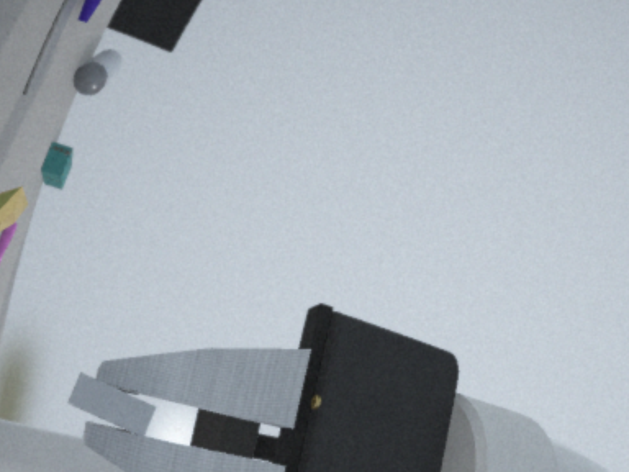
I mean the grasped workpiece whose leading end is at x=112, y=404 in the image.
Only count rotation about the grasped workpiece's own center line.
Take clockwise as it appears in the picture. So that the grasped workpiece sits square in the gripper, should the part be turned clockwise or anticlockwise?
Anticlockwise
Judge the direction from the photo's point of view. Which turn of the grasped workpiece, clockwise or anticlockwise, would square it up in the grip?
Anticlockwise
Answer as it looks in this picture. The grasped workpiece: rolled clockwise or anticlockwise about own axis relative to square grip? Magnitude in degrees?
Clockwise, 11 degrees
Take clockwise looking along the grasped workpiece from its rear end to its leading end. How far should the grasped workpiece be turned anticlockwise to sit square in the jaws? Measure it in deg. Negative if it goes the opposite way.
-11
